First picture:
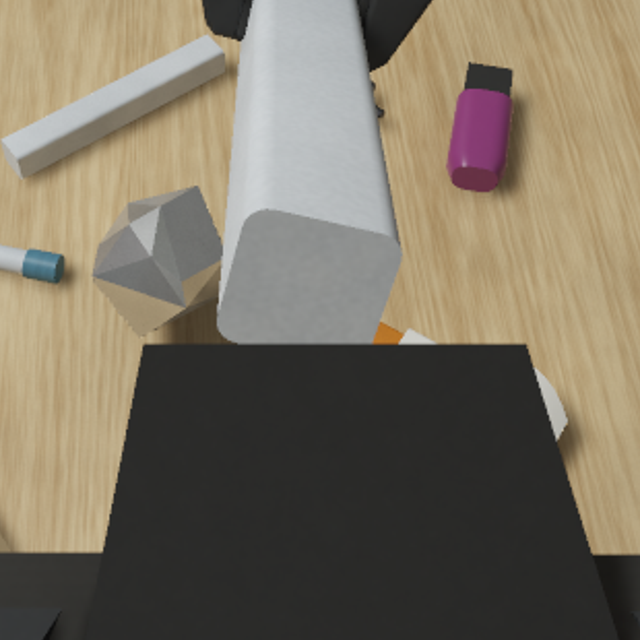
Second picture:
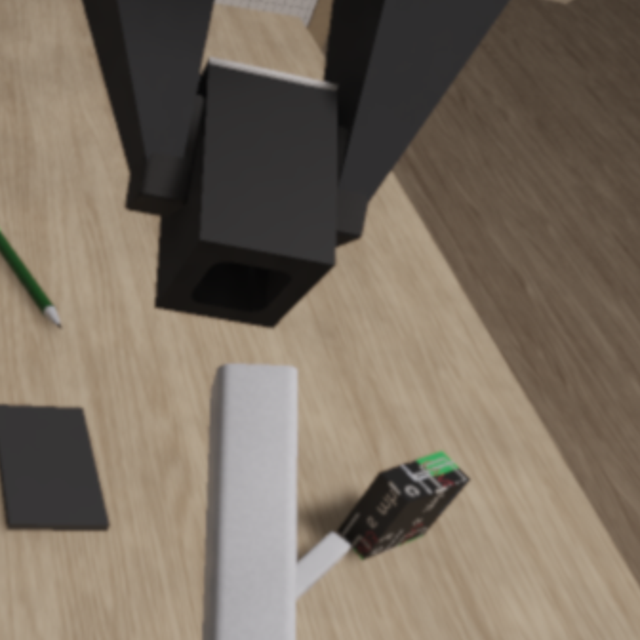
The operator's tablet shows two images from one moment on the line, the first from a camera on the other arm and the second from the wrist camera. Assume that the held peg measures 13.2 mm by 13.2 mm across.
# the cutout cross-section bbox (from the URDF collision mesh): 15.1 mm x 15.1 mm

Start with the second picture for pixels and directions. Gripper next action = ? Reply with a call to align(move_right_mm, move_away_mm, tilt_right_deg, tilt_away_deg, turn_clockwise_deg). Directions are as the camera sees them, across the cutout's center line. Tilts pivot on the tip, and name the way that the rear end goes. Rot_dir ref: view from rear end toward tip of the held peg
align(-2.8, 3.0, -1, 0, 15)
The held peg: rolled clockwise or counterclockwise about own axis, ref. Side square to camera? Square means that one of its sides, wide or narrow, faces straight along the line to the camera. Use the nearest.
clockwise
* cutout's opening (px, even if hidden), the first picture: [331, 491]
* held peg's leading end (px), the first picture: [307, 289]
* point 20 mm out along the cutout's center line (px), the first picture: [324, 327]
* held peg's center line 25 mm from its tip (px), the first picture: [302, 156]
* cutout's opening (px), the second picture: [239, 288]
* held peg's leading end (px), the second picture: [252, 381]
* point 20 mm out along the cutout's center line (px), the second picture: [235, 390]
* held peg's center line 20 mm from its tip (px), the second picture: [249, 492]
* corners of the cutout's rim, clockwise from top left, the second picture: [215, 258], [297, 274], [260, 314], [185, 300]
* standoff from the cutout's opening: 19.8 mm
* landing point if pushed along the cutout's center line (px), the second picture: [255, 278]
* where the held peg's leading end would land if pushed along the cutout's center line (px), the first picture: [311, 447]
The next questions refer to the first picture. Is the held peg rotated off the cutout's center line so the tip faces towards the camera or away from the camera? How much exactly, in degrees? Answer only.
1° away
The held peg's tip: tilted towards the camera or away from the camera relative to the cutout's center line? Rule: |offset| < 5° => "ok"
ok
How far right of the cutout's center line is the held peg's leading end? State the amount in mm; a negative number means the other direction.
-1.2
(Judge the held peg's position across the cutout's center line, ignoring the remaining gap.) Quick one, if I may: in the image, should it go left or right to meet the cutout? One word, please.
right
